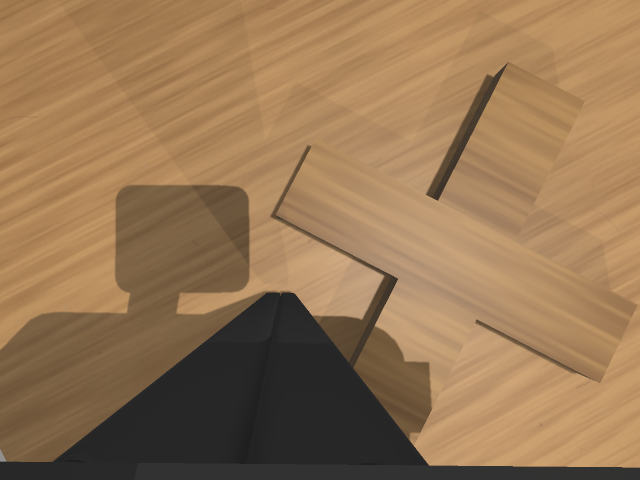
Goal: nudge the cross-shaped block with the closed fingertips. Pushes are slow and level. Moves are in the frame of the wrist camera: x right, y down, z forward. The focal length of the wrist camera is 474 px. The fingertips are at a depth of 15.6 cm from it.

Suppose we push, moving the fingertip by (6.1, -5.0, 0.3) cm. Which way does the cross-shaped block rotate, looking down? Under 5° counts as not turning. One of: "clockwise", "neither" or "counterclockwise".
clockwise

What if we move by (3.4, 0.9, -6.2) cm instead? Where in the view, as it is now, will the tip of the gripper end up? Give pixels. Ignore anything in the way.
(424, 380)
